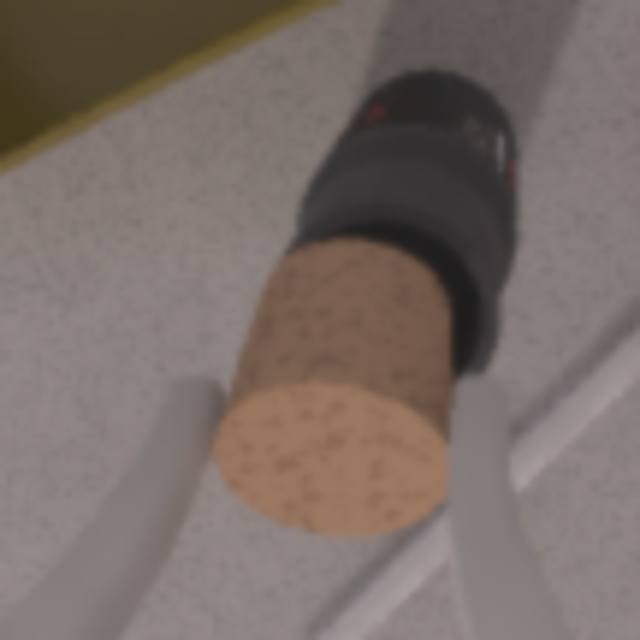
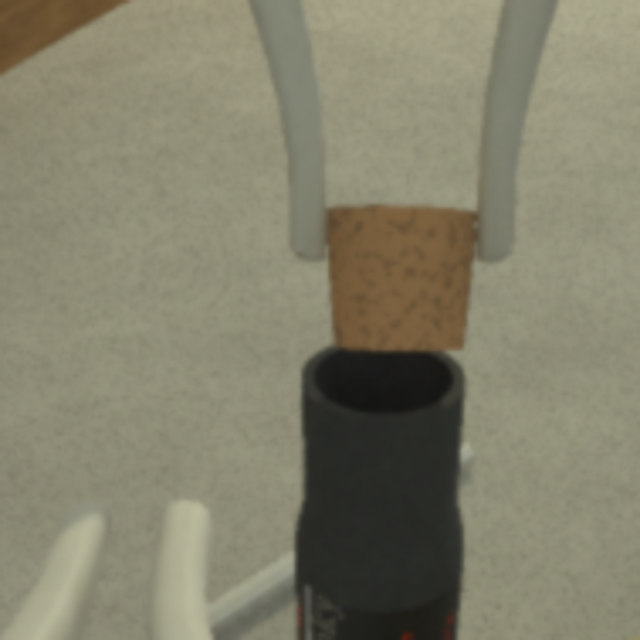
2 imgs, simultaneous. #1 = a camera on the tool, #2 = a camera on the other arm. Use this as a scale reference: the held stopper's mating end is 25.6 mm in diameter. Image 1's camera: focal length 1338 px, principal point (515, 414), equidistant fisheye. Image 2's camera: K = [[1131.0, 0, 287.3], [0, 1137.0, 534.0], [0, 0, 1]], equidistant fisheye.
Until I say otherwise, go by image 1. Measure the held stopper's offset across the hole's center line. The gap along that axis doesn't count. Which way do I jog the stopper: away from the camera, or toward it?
away

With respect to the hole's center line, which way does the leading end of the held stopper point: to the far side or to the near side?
Near side

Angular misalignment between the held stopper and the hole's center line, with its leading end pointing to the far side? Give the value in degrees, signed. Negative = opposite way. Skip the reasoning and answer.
-25.0
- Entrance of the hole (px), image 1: (382, 317)
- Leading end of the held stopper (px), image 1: (355, 311)
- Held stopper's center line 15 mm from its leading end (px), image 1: (341, 401)
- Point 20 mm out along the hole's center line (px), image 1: (367, 373)
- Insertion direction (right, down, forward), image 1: [0.00, -0.39, 0.92]
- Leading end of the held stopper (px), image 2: (398, 347)
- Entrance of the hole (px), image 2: (383, 376)
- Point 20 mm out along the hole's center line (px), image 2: (384, 279)
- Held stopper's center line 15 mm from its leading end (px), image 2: (400, 263)
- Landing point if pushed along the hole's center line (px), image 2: (397, 386)
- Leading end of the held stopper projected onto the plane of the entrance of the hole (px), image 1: (362, 291)
